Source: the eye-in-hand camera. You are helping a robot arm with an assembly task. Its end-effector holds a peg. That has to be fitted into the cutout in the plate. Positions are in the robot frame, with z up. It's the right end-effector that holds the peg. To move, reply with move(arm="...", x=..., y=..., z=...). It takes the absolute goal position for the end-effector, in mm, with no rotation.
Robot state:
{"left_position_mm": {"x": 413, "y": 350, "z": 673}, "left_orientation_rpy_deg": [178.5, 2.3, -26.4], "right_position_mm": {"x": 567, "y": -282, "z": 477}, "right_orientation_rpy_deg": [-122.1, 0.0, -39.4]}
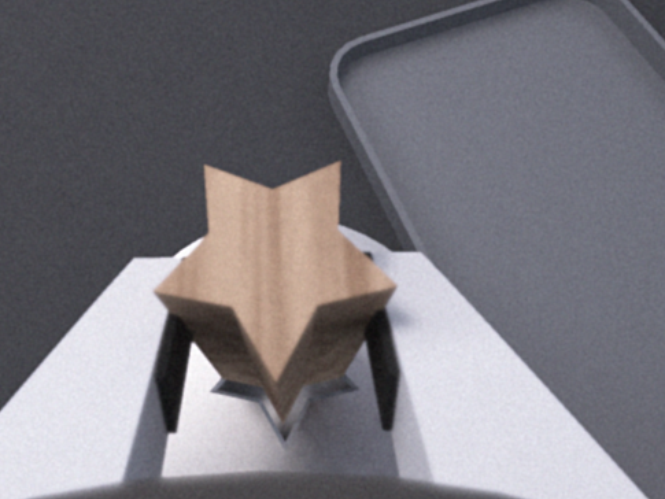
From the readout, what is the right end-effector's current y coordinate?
-282
